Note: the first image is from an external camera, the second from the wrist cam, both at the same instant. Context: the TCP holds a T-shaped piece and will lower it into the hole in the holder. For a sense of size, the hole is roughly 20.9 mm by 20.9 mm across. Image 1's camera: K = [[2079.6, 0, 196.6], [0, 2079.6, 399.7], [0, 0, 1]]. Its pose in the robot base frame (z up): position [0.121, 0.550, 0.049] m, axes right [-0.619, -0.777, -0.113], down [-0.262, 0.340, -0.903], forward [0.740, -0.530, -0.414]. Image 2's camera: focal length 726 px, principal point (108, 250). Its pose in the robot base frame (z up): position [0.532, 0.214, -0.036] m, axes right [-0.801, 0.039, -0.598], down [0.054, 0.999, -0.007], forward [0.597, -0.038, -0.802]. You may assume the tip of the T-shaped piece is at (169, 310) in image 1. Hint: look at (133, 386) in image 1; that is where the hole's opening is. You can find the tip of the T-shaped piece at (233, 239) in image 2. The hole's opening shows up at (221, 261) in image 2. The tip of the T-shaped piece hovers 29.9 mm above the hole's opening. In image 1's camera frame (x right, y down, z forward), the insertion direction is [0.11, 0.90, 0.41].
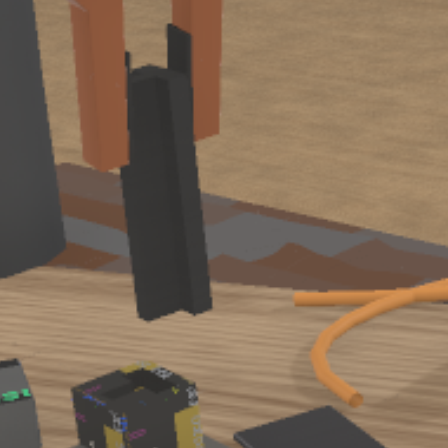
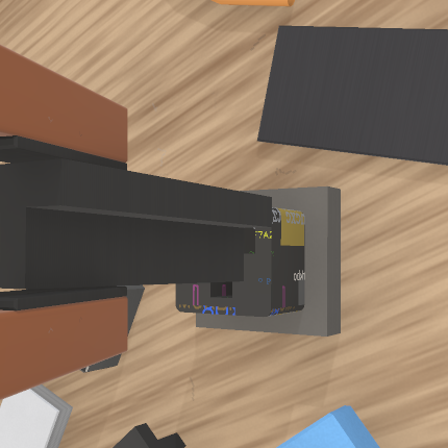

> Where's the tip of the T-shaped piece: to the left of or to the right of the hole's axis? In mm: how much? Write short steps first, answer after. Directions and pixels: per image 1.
Tip at (169, 310), hole at (133, 386)
Gap along the axis ≈ 29.9 mm
Pushed straight in, it lands at (180, 397)
Its miss has a component of 45.3 px to the right
Scale that way ≈ 3.13 px/mm
Offset = 45.3 / 3.13 = 14.5 mm
=> right, 14.5 mm
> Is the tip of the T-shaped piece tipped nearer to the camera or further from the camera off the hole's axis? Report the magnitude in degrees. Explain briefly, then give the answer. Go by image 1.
If it were straight, the T-shaped piece would be seen about 68° from end-on
It's seen about 68° from end-on
Its rear end leans 68 - 68 = 0°
=> 0°
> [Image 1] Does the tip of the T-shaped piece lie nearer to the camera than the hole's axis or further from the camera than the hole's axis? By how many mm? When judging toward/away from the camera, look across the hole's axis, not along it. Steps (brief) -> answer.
Image 1: tip at (169, 310), hole at (133, 386)
Image 2: tip at (233, 239), hole at (221, 261)
Let g be the gap along the axis, d the offset away from image 1's camera, and s the offset to the right in image 1
s ≈ 14.5 mm
In image 1 it looks 21.8 mm out along the axis: 0.91 g + 0.4 d = 21.8
In image 2 it looks -2.9 mm out along the axis: 0.47 g + 0.75 d - 0.47 s = -2.9
Solving: g = 29.9 mm, d = -13.5 mm
=> nearer, 13.5 mm
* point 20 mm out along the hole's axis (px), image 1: (125, 329)
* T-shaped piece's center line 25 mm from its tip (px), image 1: (160, 234)
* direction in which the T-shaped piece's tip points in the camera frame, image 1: [0.10, 0.91, 0.41]
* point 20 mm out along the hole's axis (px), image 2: (185, 261)
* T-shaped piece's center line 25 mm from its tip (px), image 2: (178, 236)
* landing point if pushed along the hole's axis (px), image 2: (283, 241)
